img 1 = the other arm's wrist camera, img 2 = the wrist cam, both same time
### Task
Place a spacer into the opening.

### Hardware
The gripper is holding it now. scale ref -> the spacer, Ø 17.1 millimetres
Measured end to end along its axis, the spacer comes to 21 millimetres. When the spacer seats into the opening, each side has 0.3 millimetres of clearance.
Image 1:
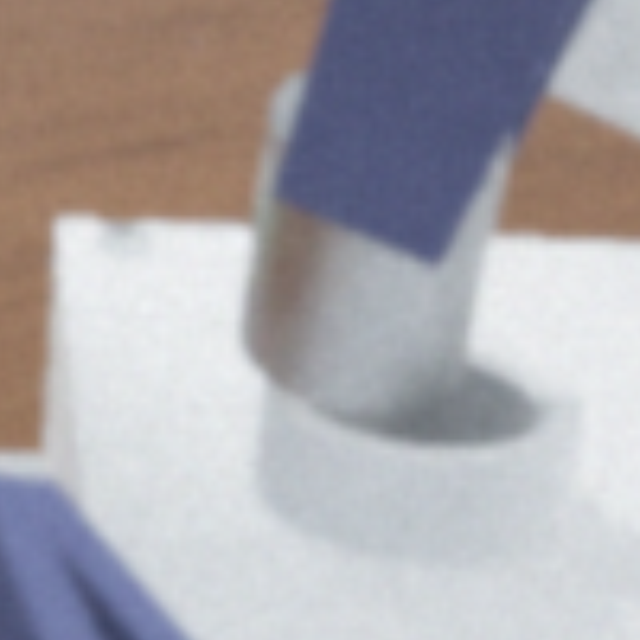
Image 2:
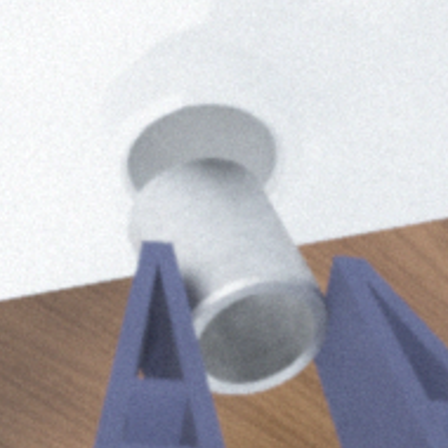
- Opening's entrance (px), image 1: [421, 391]
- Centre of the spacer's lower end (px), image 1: [349, 345]
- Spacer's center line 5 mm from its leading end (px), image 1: [359, 293]
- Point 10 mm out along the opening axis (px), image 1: [432, 271]
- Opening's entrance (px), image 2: [202, 166]
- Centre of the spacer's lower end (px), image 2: [196, 216]
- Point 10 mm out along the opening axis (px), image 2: [213, 226]
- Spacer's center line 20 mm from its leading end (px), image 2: [252, 333]
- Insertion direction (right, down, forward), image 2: [-0.01, -0.63, 0.78]
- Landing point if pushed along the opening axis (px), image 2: [193, 201]
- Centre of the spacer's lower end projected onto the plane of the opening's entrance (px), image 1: [347, 376]
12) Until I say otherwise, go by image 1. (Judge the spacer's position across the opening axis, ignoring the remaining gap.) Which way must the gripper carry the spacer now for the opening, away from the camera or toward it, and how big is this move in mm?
Toward the camera, 1.2 mm.
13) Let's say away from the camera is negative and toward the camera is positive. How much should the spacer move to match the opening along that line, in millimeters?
+1.2 mm
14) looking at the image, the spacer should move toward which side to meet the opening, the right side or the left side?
the right side
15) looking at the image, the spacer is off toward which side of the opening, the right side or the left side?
the left side
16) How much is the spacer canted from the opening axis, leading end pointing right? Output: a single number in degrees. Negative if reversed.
-4.2
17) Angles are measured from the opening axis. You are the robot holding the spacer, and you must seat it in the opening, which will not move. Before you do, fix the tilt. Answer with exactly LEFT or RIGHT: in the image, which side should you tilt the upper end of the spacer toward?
LEFT
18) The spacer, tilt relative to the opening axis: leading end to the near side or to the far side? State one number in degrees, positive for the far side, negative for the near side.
11.1
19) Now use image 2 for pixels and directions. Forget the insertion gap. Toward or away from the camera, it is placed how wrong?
Too far away from the camera
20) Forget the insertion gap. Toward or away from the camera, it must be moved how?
Toward the camera
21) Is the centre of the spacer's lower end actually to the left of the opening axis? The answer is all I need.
Yes
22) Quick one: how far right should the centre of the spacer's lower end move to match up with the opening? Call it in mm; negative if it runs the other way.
1.7
